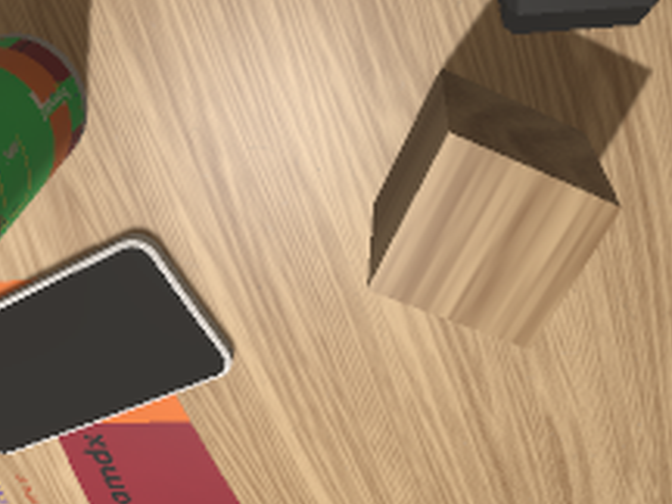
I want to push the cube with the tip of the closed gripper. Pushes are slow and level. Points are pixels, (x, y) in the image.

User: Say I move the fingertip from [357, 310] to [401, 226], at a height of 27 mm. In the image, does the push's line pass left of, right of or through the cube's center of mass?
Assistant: Left of it

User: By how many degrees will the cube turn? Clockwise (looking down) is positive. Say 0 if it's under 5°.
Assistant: 17
